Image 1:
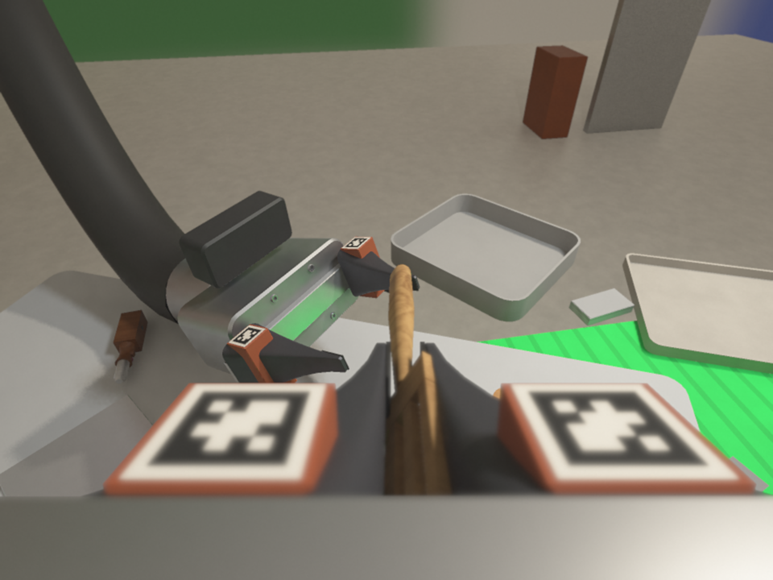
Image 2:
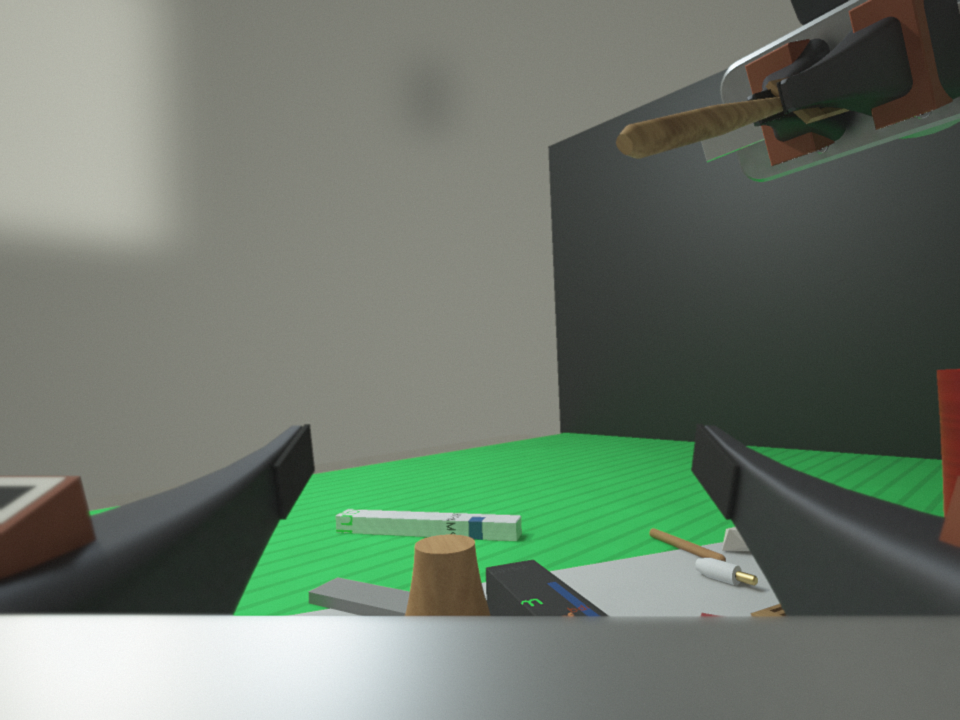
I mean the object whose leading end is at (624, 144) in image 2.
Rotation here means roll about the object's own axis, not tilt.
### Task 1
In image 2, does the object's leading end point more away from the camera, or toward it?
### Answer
Toward
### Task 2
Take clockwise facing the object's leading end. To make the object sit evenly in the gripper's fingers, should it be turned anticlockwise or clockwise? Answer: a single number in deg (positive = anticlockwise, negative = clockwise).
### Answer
-30
